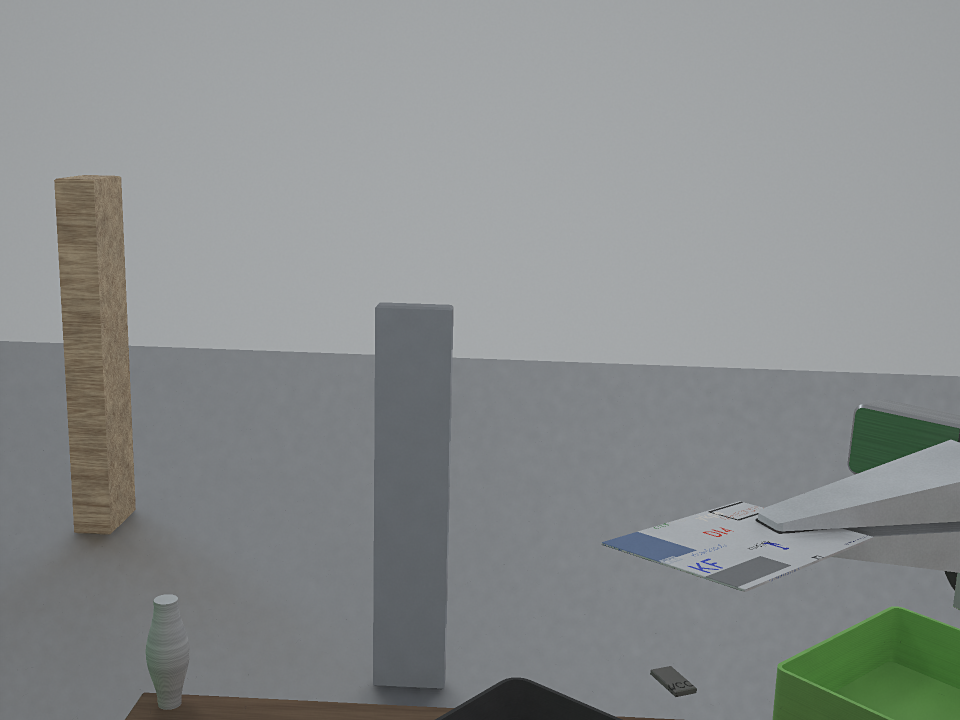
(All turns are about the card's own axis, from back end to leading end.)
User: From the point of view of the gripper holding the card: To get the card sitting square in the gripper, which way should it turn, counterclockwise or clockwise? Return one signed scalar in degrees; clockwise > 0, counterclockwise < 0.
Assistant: -2
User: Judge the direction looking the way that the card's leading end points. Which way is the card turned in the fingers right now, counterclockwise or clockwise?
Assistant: Clockwise
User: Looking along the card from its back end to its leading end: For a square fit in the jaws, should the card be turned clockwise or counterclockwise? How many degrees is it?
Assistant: Counterclockwise, 2°
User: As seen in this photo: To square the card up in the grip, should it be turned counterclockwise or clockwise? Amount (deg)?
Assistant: Clockwise, 2°
